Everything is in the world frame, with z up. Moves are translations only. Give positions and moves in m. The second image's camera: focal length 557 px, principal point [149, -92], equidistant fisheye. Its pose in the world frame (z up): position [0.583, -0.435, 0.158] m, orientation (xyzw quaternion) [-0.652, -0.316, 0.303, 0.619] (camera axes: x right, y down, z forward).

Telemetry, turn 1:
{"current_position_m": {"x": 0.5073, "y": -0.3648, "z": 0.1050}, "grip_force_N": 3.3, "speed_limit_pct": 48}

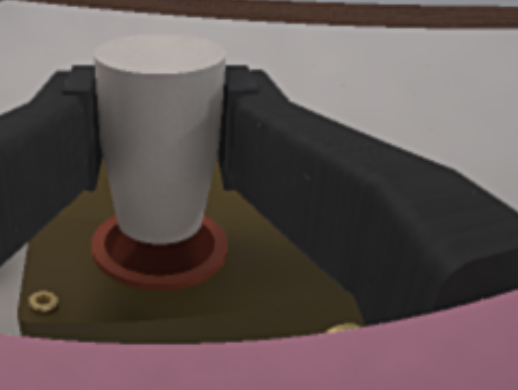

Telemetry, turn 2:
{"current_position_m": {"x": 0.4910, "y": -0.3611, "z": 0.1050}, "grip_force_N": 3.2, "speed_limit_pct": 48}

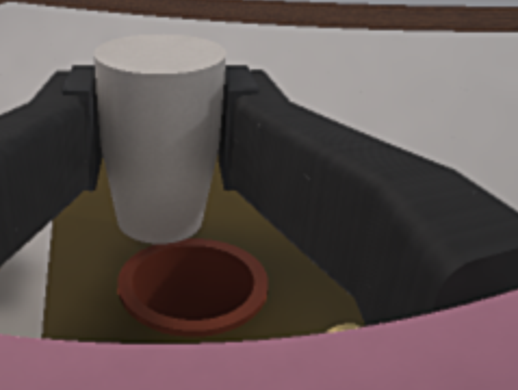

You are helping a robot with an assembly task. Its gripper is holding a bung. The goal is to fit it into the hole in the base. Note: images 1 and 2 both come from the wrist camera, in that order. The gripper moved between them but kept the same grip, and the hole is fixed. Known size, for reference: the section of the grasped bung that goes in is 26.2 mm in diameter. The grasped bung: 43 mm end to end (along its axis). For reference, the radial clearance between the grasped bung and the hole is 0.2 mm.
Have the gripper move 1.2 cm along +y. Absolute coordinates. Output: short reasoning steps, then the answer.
Now at {"x": 0.4910, "y": -0.3611, "z": 0.1050}
Move by {"x": 0.0000, "y": 0.0120, "z": 0.0000}
x: 0.4910 + 0.0000 = 0.4910
y: -0.3611 + 0.0120 = -0.3491
z: 0.1050 + 0.0000 = 0.1050
So: {"x": 0.4910, "y": -0.3491, "z": 0.1050}
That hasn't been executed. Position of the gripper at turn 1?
{"x": 0.5073, "y": -0.3648, "z": 0.1050}
